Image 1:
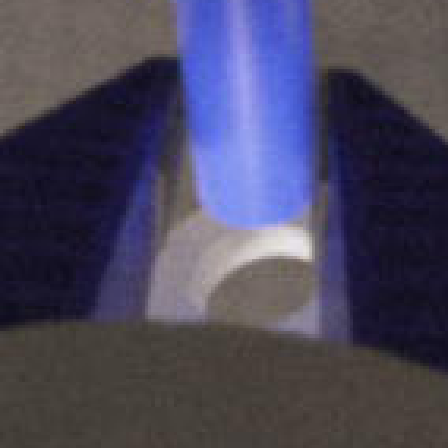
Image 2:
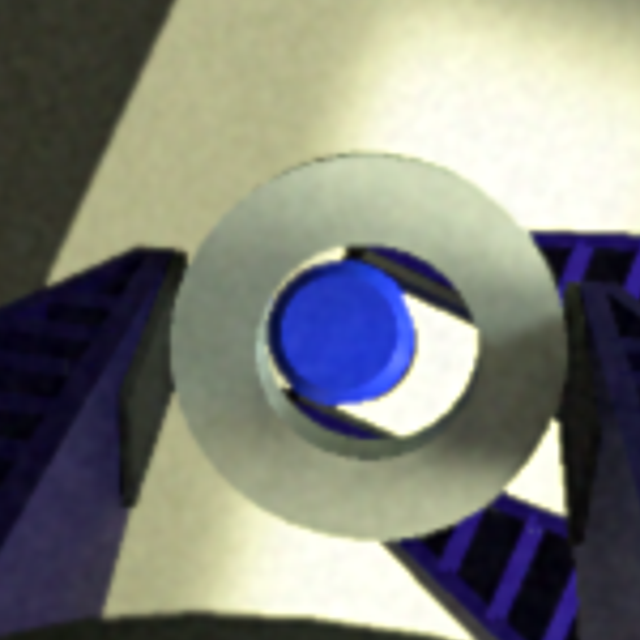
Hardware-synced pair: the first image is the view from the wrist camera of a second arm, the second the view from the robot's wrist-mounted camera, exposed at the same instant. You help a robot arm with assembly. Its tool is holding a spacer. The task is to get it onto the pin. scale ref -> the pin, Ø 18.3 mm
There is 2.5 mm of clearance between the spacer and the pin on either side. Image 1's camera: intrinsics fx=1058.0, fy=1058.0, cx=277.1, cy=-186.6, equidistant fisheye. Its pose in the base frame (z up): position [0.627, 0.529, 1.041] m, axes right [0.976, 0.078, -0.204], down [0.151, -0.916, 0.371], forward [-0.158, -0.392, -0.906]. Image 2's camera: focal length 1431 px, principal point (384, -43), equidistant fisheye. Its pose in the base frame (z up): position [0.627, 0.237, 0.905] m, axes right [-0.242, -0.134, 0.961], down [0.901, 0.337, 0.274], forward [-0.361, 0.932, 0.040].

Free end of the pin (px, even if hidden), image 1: (256, 191)
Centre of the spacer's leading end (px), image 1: (256, 274)
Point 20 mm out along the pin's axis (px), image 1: (262, 265)
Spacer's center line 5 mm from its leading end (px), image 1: (263, 292)
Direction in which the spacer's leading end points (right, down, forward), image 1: [-0.24, -0.88, -0.41]
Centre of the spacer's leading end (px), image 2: (370, 338)
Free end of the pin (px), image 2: (339, 332)
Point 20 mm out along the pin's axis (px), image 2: (332, 328)
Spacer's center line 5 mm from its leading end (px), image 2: (368, 347)
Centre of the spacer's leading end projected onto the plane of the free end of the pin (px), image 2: (373, 341)
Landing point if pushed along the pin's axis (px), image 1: (250, 211)
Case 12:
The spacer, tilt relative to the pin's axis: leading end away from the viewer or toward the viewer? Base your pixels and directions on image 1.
Away
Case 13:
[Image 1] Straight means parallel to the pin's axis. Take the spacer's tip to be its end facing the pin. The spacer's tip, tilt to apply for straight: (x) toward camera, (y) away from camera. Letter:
x
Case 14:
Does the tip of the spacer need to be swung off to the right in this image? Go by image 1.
Yes.
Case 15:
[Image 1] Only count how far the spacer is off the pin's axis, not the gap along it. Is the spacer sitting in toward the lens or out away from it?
in
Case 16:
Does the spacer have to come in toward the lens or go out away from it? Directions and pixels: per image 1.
out
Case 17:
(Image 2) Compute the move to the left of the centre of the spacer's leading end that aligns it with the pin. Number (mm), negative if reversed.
4.1
